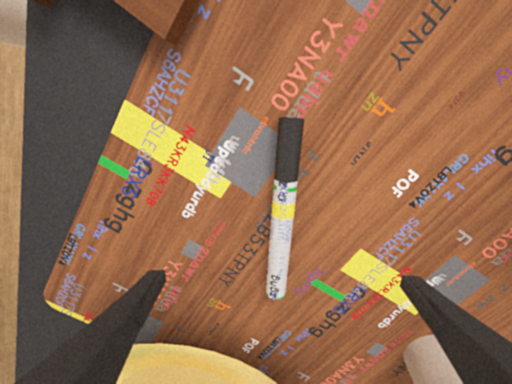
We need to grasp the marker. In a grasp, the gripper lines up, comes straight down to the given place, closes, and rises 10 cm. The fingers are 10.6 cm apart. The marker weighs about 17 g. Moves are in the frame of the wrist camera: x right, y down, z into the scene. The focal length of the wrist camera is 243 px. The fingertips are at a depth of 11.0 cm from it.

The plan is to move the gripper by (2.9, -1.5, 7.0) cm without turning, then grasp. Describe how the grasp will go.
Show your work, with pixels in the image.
Open fingertips: (239, 222) and (382, 225)
Their height above the table: 0.7 cm
Way in: clear.
The fingers overlap it by 0.9 cm from their tips.
Width at the pads: 1.6 cm
Once gripped, the pads press on it about 10° from head-on.
Weight: about 17 g
Center of mass: (282, 217), 0.6 cm horizontally from the middle of where it's gripped
The pads can hold that.
Answer: It's held firmly, and lifts cleanly.

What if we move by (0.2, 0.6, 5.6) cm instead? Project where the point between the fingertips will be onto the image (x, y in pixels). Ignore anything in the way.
(276, 256)

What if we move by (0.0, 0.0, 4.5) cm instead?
(274, 252)

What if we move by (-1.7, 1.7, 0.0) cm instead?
(244, 314)

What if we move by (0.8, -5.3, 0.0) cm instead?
(300, 160)

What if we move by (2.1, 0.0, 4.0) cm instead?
(309, 254)

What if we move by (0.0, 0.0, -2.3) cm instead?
(288, 300)

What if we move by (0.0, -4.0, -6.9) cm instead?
(326, 184)

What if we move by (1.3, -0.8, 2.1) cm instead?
(301, 249)
